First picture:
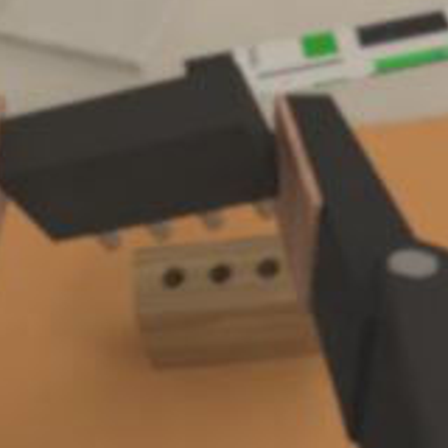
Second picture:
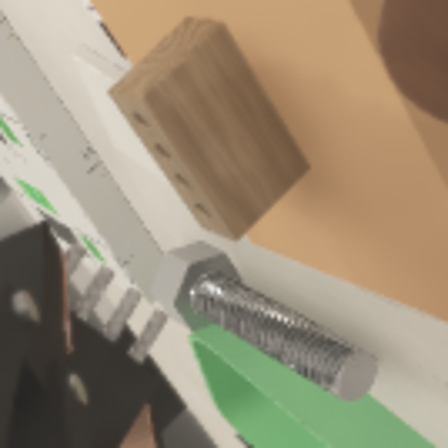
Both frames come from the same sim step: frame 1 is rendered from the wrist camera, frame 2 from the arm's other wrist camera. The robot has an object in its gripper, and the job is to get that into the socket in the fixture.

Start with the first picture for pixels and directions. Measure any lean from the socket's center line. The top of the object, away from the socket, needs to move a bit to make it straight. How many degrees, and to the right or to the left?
12° to the right

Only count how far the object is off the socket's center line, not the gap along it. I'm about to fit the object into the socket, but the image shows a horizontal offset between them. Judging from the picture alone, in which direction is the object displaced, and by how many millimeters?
Left, 7.2 mm.

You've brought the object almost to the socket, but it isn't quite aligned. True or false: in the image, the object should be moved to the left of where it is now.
False

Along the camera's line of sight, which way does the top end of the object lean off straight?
Toward the camera

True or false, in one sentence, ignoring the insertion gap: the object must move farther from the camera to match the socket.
True, it must move farther from the camera.
